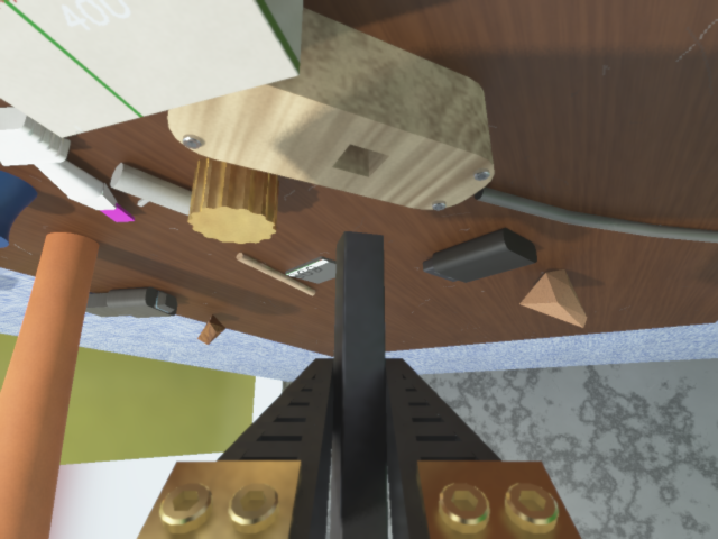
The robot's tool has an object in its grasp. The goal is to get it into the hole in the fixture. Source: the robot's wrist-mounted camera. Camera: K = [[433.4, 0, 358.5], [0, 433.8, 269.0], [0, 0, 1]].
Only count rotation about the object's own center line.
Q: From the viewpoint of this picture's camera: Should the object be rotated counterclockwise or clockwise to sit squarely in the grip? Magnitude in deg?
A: Counterclockwise, 15°
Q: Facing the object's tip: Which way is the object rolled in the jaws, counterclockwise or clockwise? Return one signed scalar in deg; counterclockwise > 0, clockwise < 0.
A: 15
